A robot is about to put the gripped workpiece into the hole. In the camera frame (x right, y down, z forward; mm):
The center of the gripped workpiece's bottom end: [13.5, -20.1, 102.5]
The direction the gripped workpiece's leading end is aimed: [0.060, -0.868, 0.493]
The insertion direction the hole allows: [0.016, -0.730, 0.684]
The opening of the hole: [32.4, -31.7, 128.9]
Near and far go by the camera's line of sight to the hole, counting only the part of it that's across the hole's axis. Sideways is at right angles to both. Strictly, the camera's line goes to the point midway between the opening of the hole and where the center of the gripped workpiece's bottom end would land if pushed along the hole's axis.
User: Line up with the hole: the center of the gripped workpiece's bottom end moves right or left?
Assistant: Right

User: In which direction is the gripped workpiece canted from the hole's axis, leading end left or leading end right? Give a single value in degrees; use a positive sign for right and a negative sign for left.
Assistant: 7

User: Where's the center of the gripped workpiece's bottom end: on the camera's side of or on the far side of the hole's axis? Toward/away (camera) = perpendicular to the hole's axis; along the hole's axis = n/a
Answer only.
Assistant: Camera's side

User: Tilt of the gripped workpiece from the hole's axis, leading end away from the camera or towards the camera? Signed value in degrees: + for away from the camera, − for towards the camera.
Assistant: -12
